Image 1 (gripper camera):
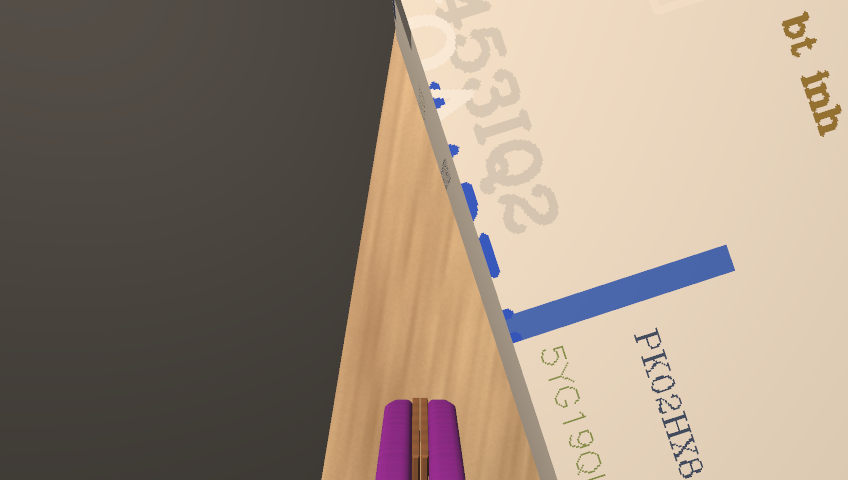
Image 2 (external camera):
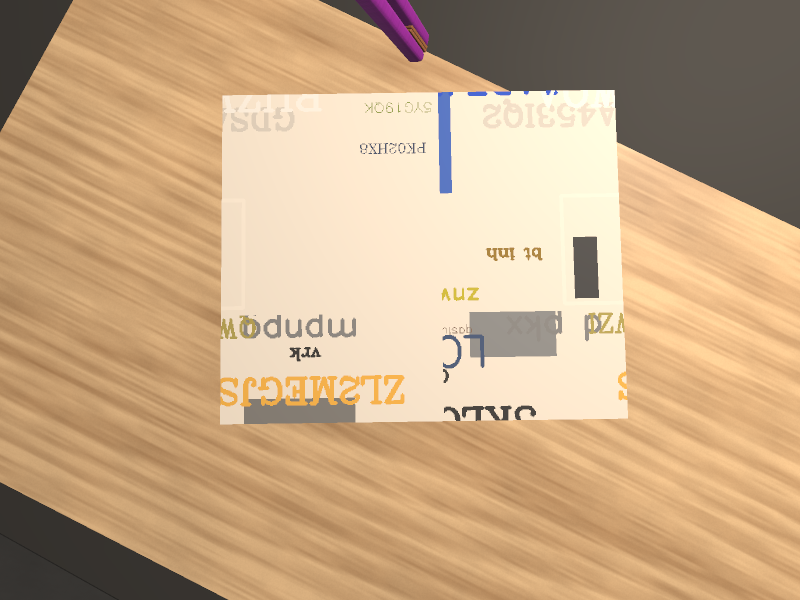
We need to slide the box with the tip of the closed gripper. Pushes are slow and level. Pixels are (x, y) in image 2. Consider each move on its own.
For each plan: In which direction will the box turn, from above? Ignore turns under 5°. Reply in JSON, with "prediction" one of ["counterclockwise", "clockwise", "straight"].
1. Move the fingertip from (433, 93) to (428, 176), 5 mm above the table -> {"prediction": "straight"}
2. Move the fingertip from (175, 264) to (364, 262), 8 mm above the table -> {"prediction": "straight"}
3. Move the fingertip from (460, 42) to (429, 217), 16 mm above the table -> {"prediction": "straight"}
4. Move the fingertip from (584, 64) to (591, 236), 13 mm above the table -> {"prediction": "clockwise"}
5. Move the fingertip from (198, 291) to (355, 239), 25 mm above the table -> {"prediction": "clockwise"}
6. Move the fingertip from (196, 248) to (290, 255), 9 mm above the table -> {"prediction": "straight"}
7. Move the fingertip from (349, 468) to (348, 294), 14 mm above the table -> {"prediction": "clockwise"}
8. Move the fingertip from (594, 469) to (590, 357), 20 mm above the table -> {"prediction": "counterclockwise"}
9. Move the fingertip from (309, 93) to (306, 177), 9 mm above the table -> {"prediction": "counterclockwise"}
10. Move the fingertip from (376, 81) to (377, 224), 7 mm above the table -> {"prediction": "counterclockwise"}
